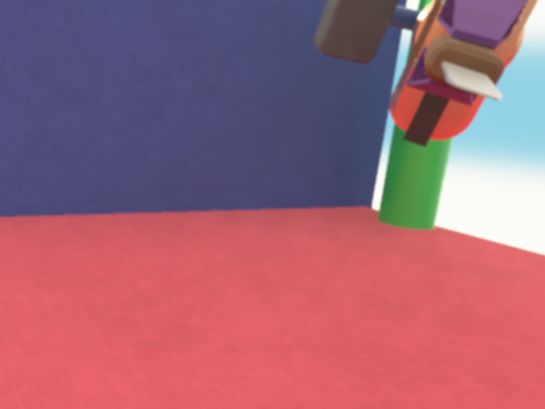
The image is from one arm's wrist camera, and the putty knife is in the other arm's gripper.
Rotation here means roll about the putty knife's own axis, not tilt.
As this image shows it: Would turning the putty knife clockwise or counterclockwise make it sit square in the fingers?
Counterclockwise
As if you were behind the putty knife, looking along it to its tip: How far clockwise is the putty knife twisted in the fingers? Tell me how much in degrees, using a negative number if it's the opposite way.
-2
